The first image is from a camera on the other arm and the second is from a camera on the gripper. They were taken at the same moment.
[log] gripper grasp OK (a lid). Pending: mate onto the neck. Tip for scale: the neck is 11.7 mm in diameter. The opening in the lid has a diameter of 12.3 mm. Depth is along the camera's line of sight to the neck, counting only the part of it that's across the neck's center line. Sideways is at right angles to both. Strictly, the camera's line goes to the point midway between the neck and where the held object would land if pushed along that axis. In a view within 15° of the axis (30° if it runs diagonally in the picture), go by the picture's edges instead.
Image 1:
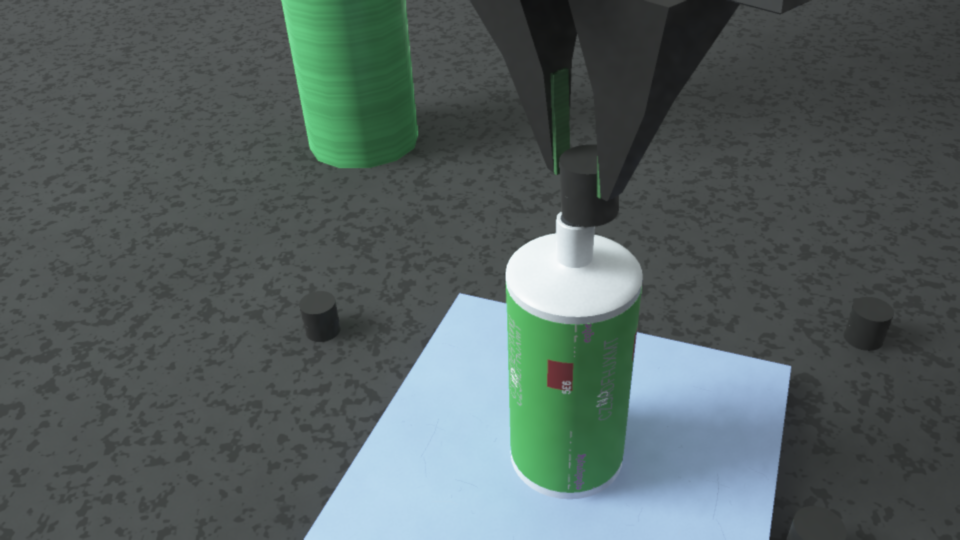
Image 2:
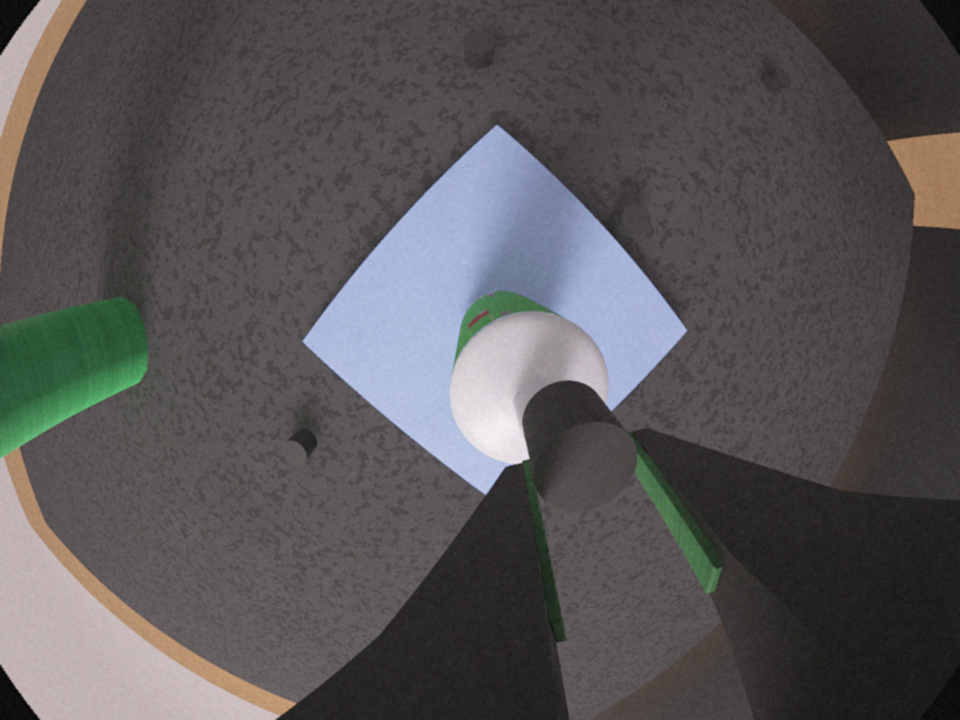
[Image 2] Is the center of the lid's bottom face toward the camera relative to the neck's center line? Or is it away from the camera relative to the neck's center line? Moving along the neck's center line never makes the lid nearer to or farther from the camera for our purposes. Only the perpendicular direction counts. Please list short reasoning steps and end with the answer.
Image 2: leading end at [563, 419], neck at [548, 428]
Image 1: leading end at [589, 211], neck at [575, 218]
Let g be the gap along the axis, d the offset away from image 2's camera, and s the offset to the right in image 2
s ≈ 3.7 mm
In image 2 it looks -0.2 mm out along the axis: 0.48 g + 0.88 d - 0.05 s = -0.2
In image 1 it looks 2.1 mm out along the axis: 0.83 g - 0.48 d - 0.3 s = 2.1
Solving: g = 2.9 mm, d = -1.6 mm
So: toward
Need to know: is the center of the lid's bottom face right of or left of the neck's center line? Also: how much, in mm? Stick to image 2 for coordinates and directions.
right, 3.7 mm
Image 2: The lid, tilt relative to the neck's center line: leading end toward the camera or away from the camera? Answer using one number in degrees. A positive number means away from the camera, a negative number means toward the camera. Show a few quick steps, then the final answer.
If it were straight, the lid would be seen about 29° from end-on
It's seen about 30° from end-on
Its back end leans 30 - 29 = 1° away from the camera, so its leading end points toward the camera
So: -1
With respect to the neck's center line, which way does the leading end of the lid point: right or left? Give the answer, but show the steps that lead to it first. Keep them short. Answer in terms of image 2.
Leading end at [563, 419]
10 mm back along its center line: [575, 444]
If it were straight, that would be at [577, 442]
The difference has a component of 2.7 px left
At about 5.68 px/mm, that's 2.7 / 5.68 = 0.5 mm
Its back end leans asin(0.5 / 10) = 3° that way, so its leading end points right
So: right
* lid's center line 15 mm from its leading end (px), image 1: [589, 168]
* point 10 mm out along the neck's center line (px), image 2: [558, 451]
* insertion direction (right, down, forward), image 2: [-0.02, -0.25, 0.97]
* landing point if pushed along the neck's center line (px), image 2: [560, 413]
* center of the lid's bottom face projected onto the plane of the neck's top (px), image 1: [589, 219]
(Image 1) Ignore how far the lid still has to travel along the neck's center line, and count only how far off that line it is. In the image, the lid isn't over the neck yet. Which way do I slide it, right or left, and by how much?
Left, 4.1 mm
